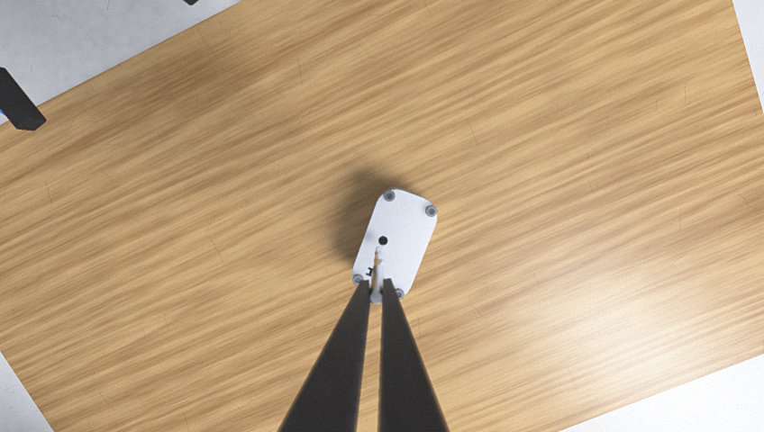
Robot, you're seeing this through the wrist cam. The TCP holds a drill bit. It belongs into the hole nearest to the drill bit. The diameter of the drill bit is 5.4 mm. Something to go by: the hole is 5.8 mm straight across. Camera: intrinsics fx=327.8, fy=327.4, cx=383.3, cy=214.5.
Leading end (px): [380, 248]
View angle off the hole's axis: 13 degrees
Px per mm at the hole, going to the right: 1.7
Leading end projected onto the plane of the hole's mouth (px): [380, 245]
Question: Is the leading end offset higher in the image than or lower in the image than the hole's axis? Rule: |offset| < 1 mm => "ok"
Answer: Lower
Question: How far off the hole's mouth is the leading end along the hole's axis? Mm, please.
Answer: Unclear when looking along the axis: about 0 to 11 mm. A side view would help.
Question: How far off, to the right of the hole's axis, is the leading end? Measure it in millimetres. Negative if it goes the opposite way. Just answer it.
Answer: -1.6
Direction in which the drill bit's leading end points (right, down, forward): [0.01, -0.15, 0.99]
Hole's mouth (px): [383, 240]
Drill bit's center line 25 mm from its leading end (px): [379, 260]
